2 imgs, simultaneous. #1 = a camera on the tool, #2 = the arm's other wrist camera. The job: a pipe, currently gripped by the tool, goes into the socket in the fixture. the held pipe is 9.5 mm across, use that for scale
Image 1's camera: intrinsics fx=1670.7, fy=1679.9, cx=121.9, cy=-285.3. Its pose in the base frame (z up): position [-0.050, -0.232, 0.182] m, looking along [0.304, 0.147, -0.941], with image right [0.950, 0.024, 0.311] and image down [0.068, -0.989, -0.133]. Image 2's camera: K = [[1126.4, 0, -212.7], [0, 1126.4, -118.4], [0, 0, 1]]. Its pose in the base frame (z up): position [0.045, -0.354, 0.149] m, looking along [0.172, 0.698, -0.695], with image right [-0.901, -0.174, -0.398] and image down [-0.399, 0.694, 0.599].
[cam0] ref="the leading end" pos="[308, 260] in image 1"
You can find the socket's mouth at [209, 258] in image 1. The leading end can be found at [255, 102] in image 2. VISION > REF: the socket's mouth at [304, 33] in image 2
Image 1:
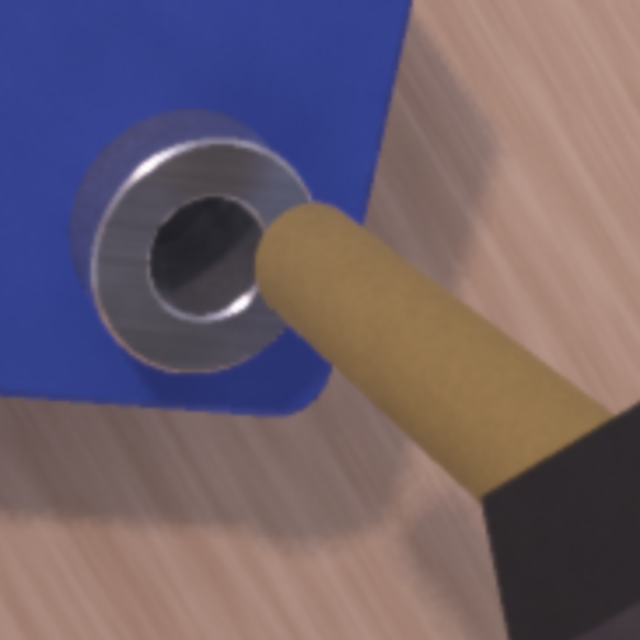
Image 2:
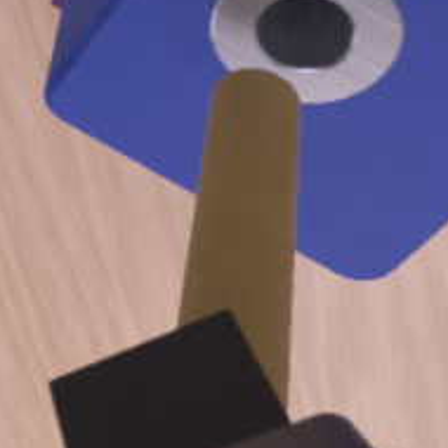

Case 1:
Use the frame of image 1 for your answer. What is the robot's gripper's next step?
Swing the pipe's back end 4 degrees left, pivoting on its leading end. Move the pipe 5 mm left and 4 mm down in the image. Then slide it straight in.
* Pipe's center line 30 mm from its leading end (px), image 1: [514, 433]
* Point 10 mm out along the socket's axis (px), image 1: [248, 308]
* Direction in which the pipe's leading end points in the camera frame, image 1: [-0.34, -0.07, 0.94]
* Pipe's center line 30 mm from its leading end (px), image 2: [236, 293]
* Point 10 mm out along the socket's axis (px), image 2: [309, 82]
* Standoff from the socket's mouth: 11 mm
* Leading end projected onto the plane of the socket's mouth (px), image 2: [253, 47]
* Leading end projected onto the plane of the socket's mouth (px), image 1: [258, 207]
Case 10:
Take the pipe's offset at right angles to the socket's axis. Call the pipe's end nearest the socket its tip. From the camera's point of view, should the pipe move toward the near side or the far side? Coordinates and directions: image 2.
Toward the near side.
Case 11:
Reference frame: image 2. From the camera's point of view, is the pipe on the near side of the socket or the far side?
The far side.
